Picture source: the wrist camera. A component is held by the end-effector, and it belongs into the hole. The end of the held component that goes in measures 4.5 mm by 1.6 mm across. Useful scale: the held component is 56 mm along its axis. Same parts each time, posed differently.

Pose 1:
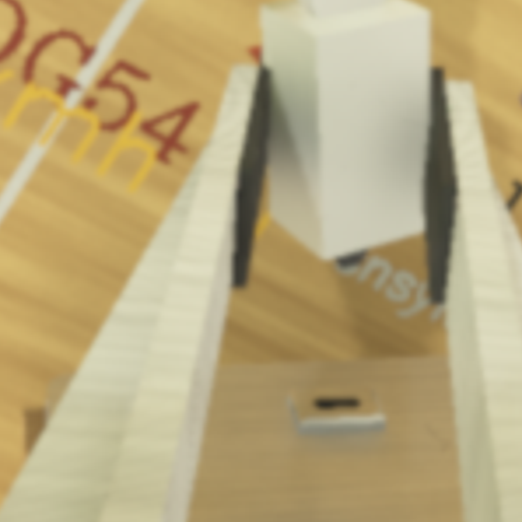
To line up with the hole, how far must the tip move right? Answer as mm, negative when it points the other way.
-0.1

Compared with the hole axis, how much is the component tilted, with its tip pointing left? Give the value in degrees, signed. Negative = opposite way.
-6

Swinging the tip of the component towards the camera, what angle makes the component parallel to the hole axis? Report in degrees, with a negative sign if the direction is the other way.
2

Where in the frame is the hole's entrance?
[337, 403]

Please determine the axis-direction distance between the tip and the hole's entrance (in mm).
16.9

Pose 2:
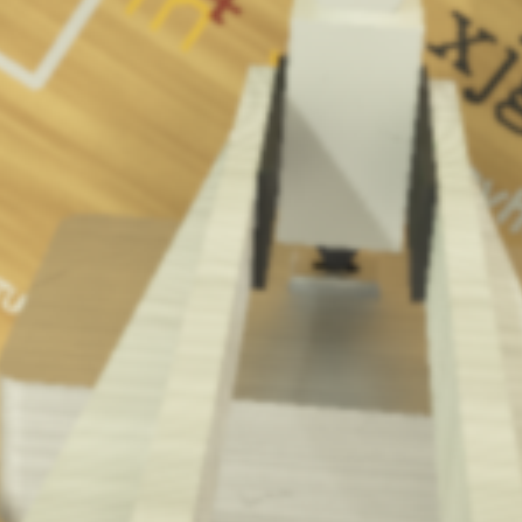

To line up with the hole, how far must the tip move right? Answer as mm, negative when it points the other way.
0.0

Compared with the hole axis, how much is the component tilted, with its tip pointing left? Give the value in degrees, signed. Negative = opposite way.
0

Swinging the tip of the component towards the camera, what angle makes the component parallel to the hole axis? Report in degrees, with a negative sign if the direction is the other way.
0

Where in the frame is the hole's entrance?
[336, 266]

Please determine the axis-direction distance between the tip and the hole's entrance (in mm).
0.1

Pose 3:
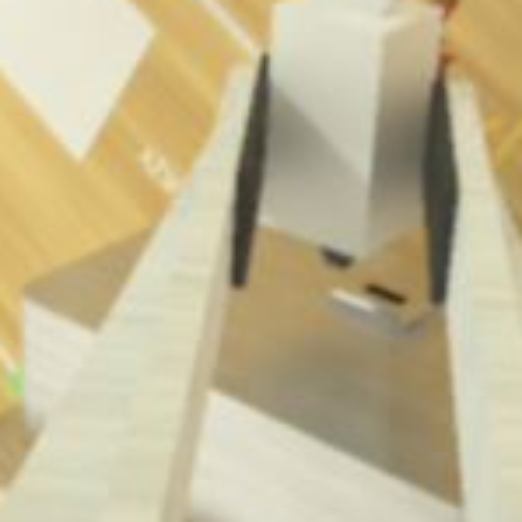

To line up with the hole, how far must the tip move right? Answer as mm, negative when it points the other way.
5.3

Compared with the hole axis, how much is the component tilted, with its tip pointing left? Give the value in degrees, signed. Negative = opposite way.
0

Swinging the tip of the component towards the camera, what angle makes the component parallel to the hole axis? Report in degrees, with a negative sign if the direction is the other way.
0

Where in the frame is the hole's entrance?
[385, 294]

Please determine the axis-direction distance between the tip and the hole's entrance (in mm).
2.9

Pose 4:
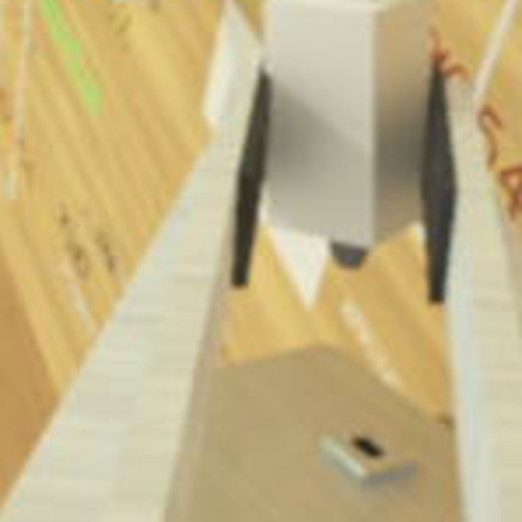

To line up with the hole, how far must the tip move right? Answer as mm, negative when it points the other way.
1.4

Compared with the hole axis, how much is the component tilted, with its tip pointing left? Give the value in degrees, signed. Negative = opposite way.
2

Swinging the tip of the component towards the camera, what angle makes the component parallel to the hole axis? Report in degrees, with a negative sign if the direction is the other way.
-1

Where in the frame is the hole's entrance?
[367, 447]

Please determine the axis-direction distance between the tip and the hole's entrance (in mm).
21.7

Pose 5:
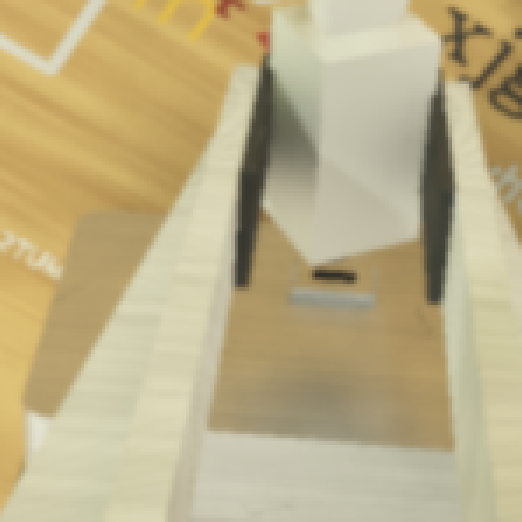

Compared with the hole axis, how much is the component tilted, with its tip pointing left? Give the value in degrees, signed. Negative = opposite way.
0

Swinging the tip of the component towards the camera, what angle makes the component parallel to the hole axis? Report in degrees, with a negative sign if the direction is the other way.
0

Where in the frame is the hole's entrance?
[334, 275]

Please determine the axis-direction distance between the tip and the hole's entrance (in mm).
6.9

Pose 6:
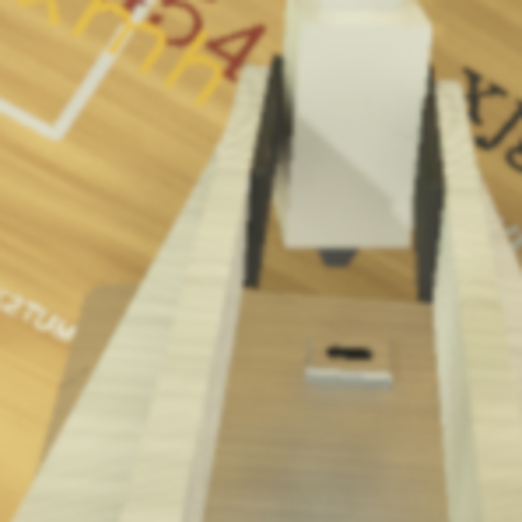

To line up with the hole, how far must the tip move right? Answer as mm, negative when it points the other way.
2.1

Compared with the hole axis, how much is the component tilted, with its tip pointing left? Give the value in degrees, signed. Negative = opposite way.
1

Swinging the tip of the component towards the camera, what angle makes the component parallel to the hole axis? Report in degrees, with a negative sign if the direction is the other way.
-11

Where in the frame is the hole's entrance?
[349, 353]

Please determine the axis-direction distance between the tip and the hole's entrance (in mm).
12.6

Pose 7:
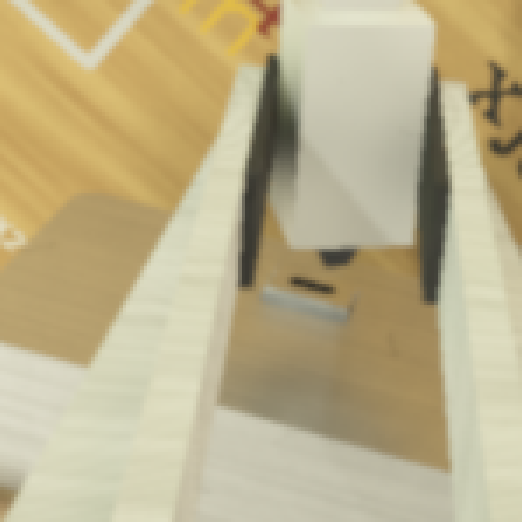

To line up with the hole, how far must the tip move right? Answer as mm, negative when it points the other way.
-2.0

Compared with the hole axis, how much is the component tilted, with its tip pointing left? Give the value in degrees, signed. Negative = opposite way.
-6

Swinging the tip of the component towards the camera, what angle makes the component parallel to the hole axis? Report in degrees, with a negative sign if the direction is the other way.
0

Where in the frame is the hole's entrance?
[312, 285]

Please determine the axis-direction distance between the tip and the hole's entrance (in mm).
4.5

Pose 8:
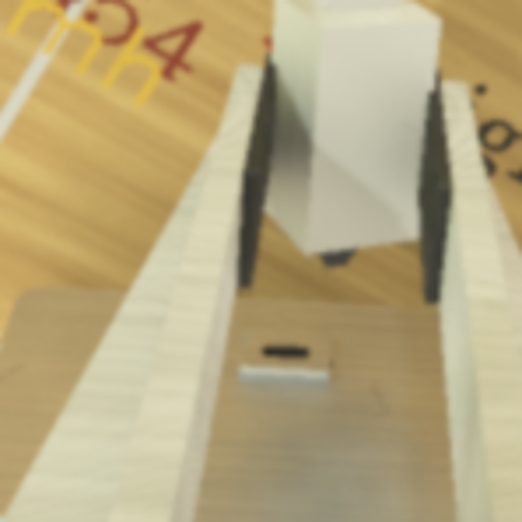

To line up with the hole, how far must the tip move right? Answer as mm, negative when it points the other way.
-4.8

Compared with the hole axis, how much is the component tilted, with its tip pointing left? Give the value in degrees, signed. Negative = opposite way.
2

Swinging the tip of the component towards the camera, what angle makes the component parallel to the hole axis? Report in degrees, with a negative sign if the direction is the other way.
-8

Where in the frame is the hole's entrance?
[285, 351]

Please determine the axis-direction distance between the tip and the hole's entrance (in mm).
9.3
